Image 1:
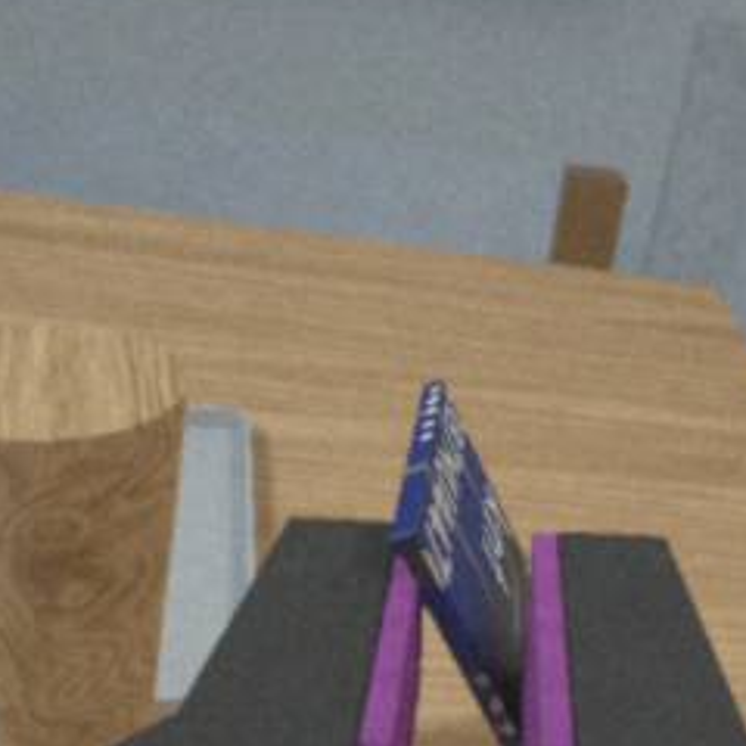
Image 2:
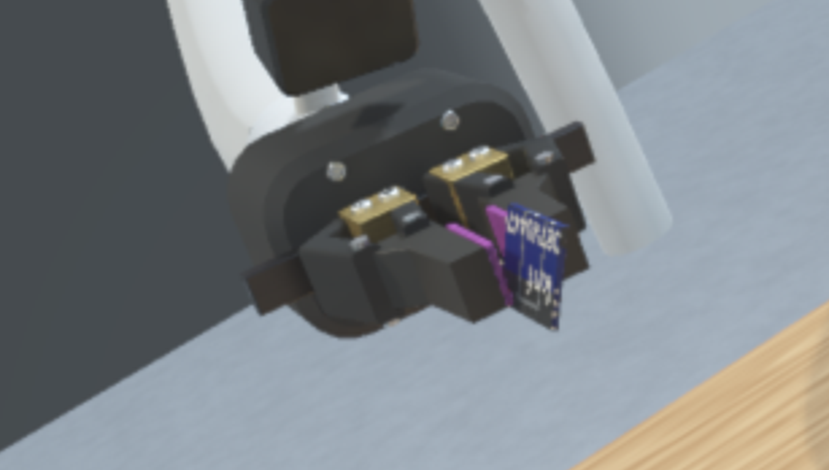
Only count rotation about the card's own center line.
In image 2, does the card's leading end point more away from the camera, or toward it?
Toward
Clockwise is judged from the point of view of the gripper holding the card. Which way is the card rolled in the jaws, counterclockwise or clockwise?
Counterclockwise
